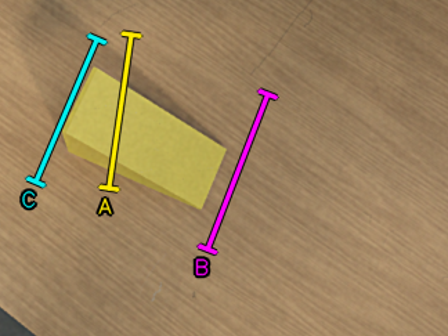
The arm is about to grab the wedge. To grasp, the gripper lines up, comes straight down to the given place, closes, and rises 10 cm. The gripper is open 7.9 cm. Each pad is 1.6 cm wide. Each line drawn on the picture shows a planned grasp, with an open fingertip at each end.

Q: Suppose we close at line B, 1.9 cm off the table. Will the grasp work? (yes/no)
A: no
